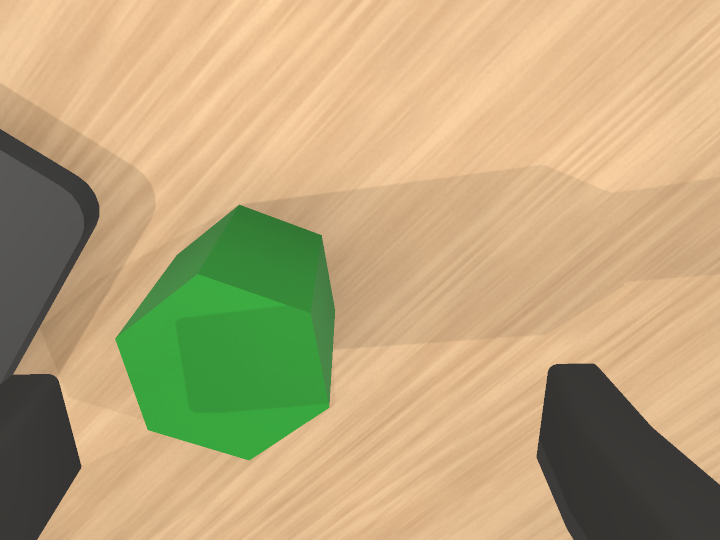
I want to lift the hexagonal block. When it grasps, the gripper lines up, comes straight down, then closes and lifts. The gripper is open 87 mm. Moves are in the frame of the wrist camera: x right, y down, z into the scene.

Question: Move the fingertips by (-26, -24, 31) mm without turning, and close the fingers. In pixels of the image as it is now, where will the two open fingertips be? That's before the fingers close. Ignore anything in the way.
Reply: (25, 290) and (390, 283)

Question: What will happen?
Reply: It's held firmly, and lifts cleanly.
